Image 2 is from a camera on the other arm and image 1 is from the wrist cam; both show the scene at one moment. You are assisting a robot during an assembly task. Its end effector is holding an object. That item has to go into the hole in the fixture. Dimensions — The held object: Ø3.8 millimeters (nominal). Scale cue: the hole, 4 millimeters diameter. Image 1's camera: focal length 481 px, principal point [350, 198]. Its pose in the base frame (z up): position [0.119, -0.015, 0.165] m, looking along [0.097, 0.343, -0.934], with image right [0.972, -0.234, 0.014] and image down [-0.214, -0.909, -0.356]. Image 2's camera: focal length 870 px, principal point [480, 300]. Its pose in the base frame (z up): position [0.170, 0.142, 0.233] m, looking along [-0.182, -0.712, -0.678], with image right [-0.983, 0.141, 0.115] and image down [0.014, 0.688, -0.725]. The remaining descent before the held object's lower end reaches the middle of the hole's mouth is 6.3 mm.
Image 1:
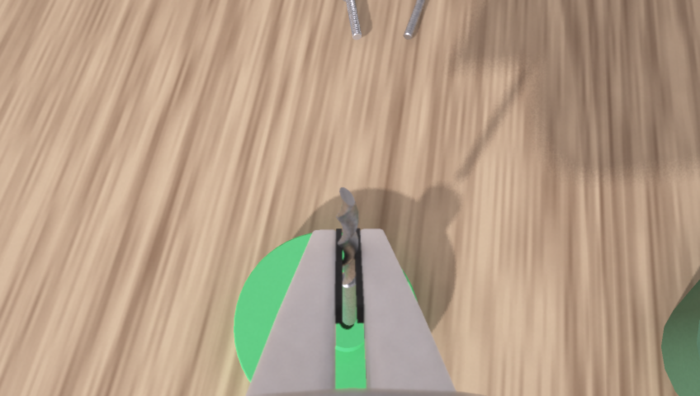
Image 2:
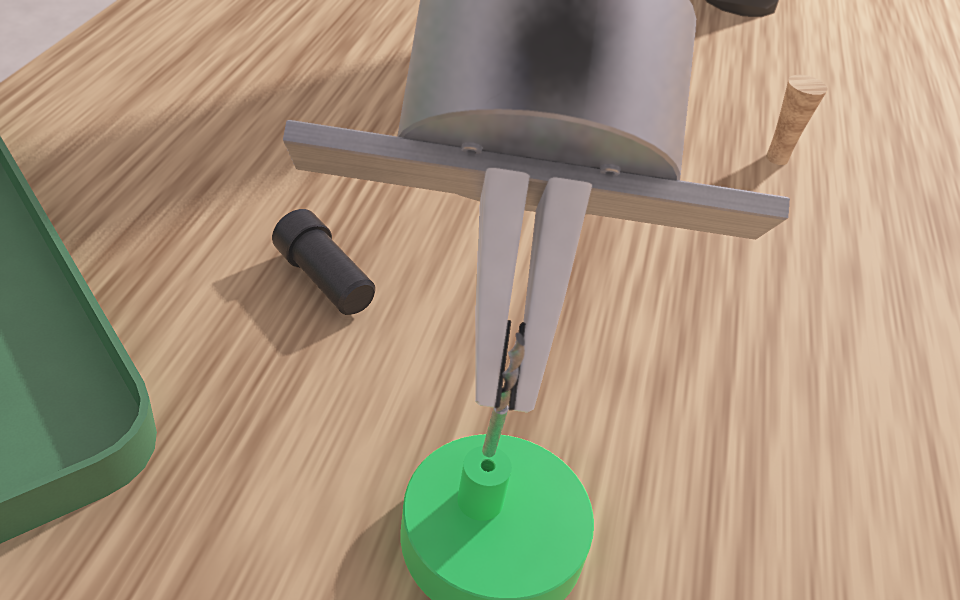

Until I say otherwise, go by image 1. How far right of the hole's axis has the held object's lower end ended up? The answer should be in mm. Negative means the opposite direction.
0.5
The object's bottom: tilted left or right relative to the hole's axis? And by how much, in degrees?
Right, 1.1 deg
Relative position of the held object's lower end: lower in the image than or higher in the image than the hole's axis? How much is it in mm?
0.0 mm
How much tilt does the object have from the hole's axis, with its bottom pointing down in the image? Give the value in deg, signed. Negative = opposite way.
11.4
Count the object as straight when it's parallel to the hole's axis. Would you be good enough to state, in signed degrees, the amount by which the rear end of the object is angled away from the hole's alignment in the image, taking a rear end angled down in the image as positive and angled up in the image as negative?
-11.4°
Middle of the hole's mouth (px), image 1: [347, 321]
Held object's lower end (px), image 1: [349, 318]
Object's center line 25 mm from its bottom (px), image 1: [348, 280]
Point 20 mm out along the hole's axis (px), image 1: [348, 311]
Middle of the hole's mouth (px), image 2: [487, 465]
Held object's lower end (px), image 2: [488, 451]
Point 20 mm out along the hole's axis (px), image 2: [496, 420]
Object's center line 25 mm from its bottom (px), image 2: [500, 409]
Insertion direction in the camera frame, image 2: [-0.12, 0.73, 0.68]
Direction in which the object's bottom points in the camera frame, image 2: [-0.11, 0.57, 0.81]
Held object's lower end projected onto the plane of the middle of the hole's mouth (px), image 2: [485, 465]
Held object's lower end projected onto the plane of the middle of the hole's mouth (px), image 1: [349, 321]
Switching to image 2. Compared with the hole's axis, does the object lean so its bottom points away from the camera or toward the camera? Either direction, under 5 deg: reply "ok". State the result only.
Away
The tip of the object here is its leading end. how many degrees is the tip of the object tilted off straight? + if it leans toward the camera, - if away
-11.3°
